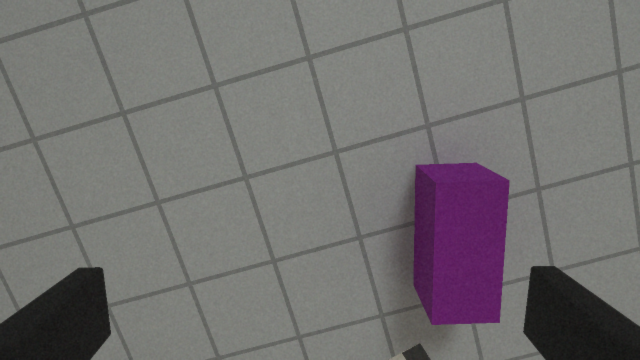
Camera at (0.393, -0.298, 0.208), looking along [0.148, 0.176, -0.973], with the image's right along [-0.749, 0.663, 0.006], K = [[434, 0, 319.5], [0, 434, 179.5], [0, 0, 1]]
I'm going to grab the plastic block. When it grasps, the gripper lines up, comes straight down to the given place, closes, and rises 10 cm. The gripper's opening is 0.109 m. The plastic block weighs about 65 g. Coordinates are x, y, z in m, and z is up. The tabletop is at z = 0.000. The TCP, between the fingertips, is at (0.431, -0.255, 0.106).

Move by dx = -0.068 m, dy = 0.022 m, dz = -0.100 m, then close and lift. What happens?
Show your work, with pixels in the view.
Open fingertips: (341, 140) and (573, 139)
Their height above the table: 0.006 m
Way in: clear.
Between the pads: nothing. They close 0.002 m to the side of it.
Answer: The fingers miss it, and close on air.

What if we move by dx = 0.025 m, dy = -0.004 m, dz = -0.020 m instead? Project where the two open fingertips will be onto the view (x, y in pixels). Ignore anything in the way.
(74, 309) and (425, 308)

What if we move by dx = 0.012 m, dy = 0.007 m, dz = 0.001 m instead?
(96, 349) and (508, 347)

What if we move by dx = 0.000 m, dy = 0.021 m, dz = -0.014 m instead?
(181, 326) and (545, 325)
